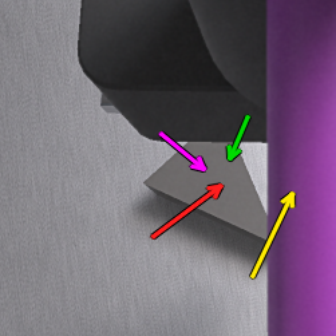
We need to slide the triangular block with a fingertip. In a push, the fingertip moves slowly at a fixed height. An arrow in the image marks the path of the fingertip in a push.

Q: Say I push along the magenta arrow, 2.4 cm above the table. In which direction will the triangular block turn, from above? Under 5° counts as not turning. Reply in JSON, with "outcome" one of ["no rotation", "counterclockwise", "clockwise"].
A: {"outcome": "no rotation"}
